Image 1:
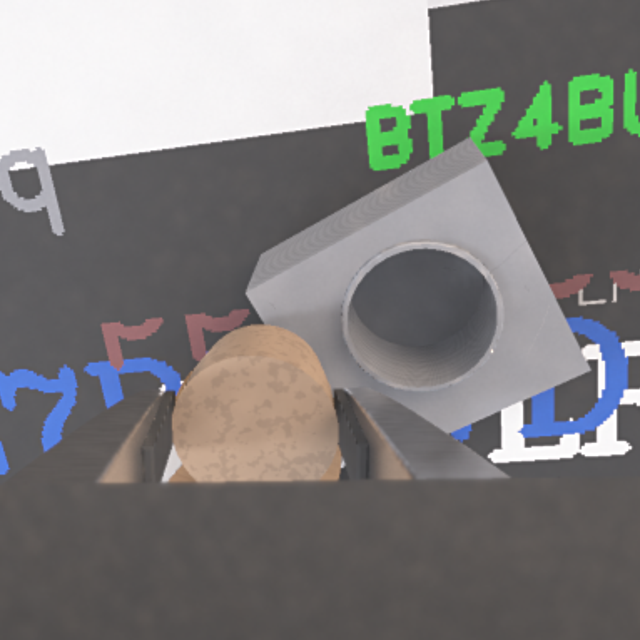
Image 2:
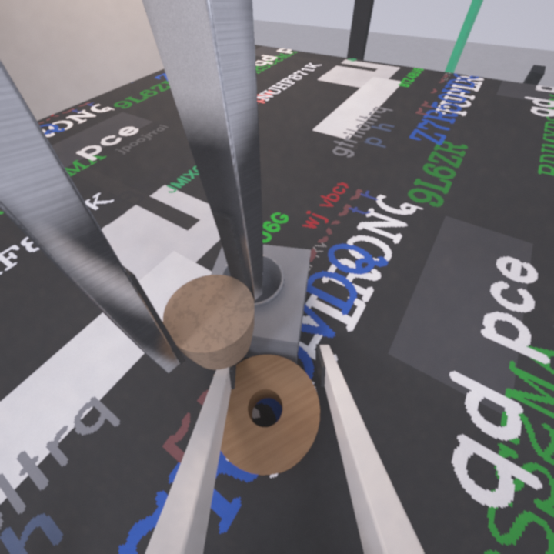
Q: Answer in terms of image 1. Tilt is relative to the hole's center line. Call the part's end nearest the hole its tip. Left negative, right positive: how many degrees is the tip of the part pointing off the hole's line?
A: -3°

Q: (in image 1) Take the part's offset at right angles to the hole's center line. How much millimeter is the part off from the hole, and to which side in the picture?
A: 33 mm to the left

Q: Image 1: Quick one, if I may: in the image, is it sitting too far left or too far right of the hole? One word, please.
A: left

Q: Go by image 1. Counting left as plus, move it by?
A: -33 mm

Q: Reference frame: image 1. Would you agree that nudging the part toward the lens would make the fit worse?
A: No

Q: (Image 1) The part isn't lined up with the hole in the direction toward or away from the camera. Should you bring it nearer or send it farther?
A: Nearer

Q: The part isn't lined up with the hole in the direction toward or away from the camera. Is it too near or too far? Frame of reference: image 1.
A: Too far
